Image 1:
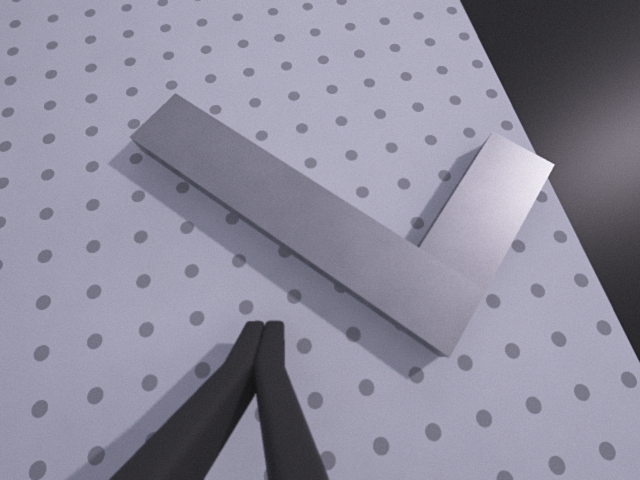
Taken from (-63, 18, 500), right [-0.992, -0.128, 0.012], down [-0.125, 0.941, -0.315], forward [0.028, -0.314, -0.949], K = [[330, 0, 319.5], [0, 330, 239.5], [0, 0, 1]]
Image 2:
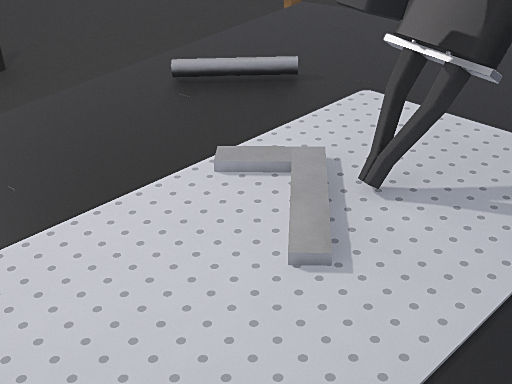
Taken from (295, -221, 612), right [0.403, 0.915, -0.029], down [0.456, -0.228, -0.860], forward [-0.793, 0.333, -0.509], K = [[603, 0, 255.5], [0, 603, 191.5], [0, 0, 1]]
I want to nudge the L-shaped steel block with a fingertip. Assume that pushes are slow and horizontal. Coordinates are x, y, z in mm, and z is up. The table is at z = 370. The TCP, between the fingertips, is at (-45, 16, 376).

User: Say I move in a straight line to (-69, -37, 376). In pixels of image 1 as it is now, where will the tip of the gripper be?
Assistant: (347, 210)

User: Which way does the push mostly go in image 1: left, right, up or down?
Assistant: up

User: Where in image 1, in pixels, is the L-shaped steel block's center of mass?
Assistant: (351, 212)

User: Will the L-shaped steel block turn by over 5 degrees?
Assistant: No

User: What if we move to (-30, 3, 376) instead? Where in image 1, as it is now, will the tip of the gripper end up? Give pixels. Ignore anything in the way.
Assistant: (233, 296)
